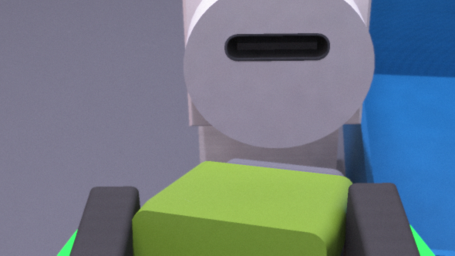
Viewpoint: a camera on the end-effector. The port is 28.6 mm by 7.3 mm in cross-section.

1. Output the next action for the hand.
Swing the held plug's rear end 13.1° right and 24.2° farther from the camera, pivoting on its tip. Shift the held plug 2.1 mm right and 11.2 mm closer to the camera. Then slide it straight in.
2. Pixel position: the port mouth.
[277, 47]
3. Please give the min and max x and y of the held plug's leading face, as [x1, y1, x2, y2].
[224, 158, 345, 199]
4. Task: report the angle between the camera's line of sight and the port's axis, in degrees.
26.2
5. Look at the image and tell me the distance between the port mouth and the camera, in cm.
18.1 cm
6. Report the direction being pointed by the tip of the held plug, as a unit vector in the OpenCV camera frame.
[0.26, -0.06, 0.96]
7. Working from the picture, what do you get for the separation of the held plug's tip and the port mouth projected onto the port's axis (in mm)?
44.9
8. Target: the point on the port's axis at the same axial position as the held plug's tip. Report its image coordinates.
[288, 136]
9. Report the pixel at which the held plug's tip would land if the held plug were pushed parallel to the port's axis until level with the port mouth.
[273, 82]
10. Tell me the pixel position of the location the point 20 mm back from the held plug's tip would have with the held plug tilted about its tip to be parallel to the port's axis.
[290, 240]
